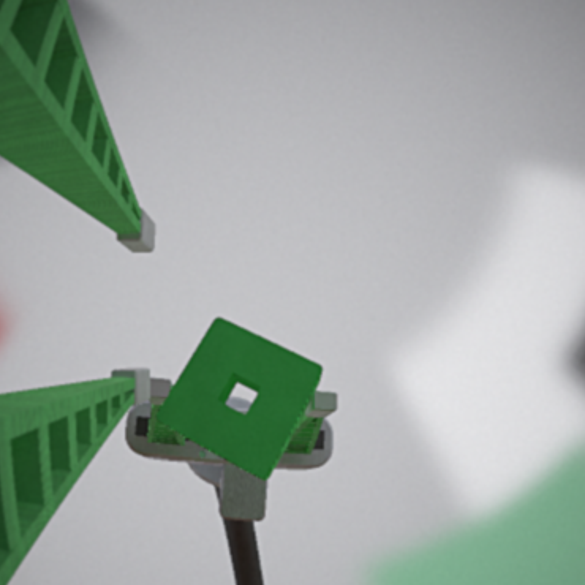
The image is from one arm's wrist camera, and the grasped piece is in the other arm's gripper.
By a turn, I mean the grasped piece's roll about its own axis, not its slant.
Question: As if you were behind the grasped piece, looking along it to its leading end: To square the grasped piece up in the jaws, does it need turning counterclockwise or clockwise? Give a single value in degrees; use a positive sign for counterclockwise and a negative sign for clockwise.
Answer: -25.5
